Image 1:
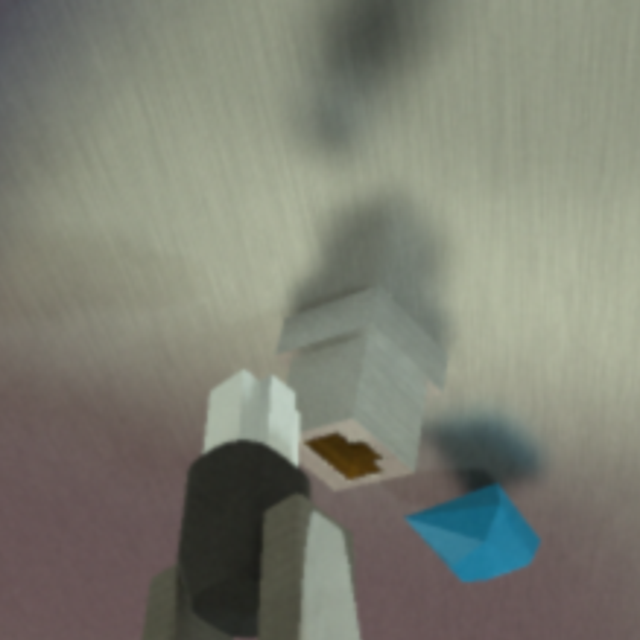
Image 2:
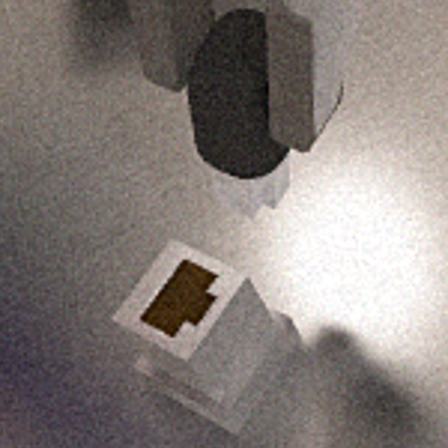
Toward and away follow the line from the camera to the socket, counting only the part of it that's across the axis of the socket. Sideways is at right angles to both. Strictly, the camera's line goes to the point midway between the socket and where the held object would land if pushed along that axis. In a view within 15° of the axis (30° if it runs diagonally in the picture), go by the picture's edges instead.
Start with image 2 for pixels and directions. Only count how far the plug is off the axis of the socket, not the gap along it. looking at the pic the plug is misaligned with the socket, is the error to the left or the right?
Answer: to the right
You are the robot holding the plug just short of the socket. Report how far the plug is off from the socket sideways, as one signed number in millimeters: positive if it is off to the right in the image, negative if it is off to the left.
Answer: +19.3 mm
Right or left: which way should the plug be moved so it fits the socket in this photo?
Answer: left
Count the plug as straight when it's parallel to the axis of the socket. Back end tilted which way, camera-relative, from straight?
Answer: Toward the camera.
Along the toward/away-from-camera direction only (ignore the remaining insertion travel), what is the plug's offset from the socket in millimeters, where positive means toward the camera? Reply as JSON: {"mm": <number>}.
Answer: {"mm": -9.4}
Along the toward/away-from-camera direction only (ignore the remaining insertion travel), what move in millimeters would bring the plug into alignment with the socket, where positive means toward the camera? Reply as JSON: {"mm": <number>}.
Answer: {"mm": 9.4}
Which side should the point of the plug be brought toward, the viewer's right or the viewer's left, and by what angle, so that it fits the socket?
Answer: The viewer's right, 10°
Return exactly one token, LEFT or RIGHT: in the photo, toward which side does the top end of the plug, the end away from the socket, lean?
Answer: RIGHT
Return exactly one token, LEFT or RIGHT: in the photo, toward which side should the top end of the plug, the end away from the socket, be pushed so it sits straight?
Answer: LEFT
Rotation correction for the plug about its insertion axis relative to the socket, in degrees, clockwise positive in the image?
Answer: +4
